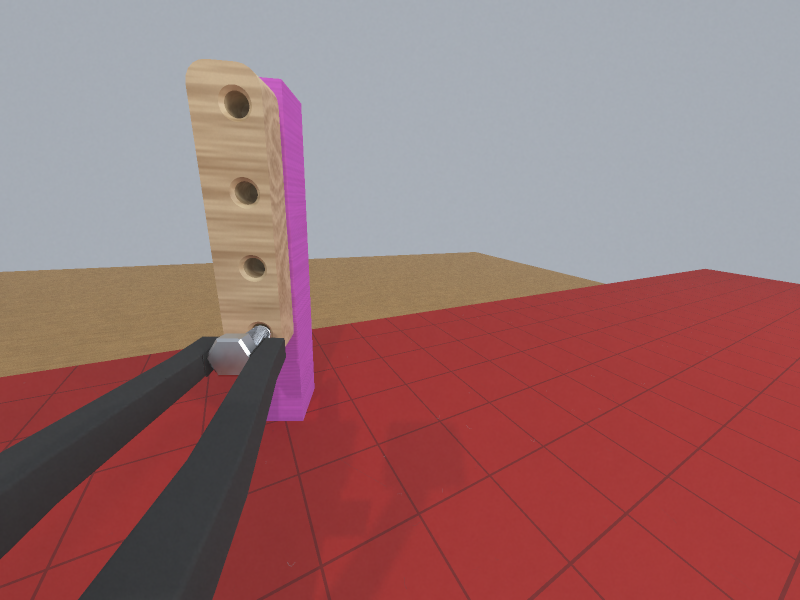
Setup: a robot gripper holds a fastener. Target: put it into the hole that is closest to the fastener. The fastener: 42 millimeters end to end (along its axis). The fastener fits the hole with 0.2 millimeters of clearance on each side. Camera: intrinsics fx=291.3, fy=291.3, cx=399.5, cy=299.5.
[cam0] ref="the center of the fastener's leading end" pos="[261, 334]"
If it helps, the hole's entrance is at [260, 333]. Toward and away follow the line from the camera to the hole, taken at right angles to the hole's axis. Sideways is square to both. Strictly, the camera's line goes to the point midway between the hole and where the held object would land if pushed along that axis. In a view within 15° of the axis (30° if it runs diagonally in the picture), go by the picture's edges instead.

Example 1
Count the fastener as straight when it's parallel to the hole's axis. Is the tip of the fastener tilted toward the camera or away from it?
away
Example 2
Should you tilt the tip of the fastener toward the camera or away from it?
toward
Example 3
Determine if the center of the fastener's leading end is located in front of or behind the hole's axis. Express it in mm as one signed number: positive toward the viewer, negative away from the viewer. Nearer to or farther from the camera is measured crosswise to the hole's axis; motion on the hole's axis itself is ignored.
6.3
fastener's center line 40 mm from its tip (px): [230, 357]
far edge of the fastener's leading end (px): [254, 341]
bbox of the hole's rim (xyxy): [250, 324, 269, 341]
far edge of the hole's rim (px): [254, 339]
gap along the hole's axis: 10.3 mm
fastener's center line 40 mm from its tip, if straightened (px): [229, 370]
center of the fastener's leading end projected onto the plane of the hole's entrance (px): [267, 327]
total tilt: 10.3 degrees
